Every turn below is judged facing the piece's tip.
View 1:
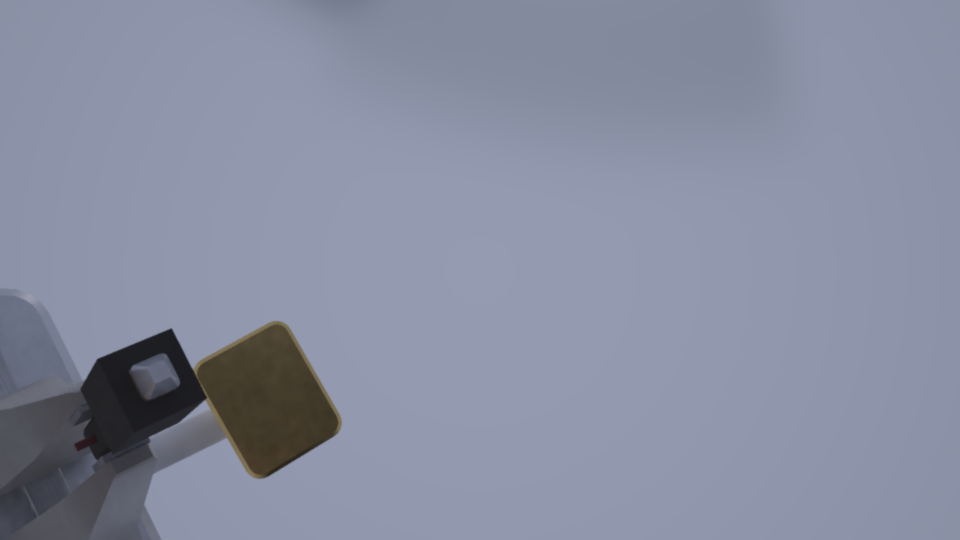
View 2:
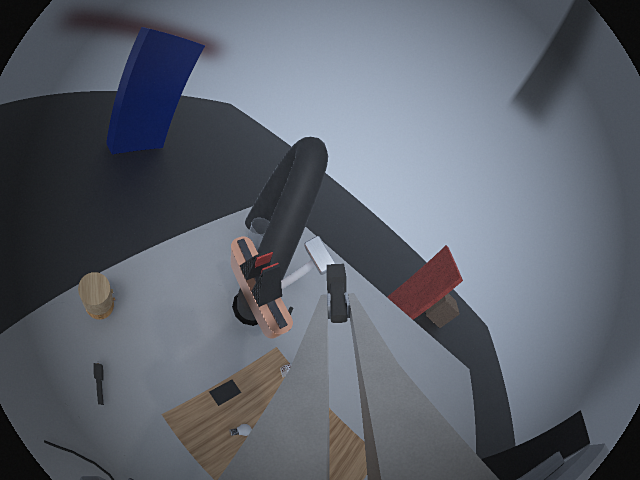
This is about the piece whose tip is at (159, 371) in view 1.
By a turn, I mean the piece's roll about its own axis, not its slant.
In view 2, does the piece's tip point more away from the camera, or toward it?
Away
